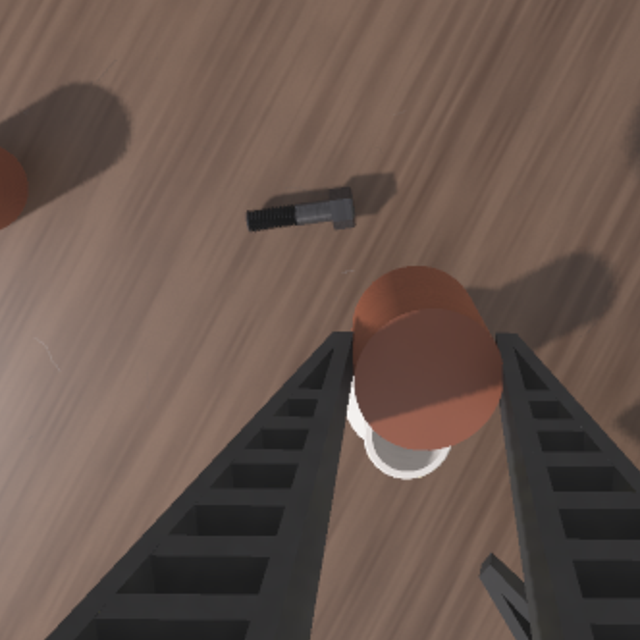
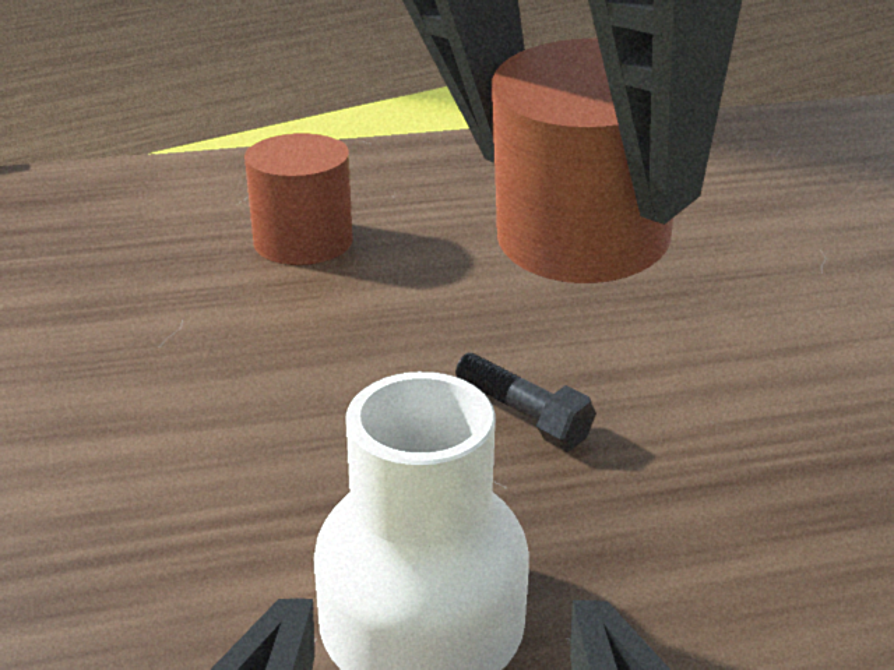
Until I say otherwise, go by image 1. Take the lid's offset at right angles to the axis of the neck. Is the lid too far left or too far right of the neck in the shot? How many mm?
Right, 6.6 mm
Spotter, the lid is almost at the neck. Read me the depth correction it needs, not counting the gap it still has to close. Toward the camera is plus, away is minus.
-37.1 mm
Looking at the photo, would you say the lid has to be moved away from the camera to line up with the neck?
Yes
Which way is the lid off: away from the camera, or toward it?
toward
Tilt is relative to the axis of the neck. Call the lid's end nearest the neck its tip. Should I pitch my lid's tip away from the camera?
Yes.
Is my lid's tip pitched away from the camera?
No.
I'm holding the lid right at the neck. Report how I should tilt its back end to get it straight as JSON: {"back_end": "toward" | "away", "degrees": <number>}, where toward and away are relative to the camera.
{"back_end": "toward", "degrees": 7}
